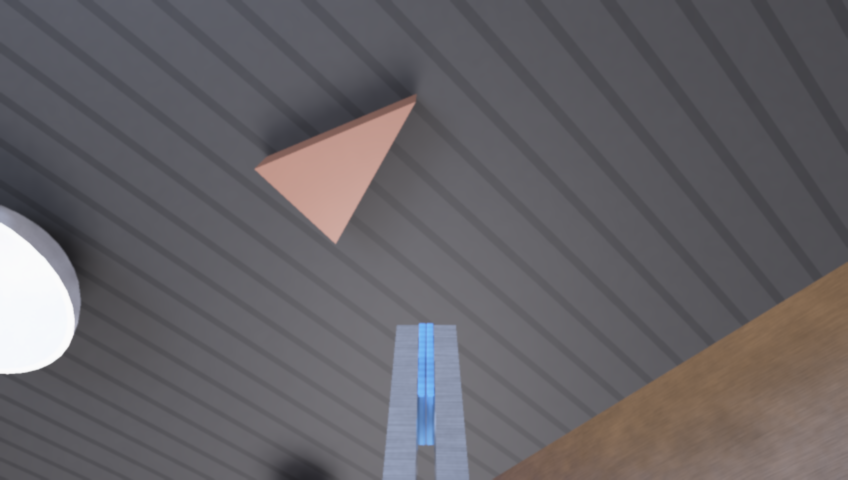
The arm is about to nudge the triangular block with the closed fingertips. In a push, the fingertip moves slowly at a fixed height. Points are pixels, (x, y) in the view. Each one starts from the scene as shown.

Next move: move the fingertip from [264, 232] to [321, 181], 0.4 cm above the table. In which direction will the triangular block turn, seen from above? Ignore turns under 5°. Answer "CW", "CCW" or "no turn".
no turn

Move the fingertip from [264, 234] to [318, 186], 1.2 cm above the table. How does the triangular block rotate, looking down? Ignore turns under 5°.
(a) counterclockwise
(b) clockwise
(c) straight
c

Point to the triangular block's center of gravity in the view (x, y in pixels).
[336, 168]
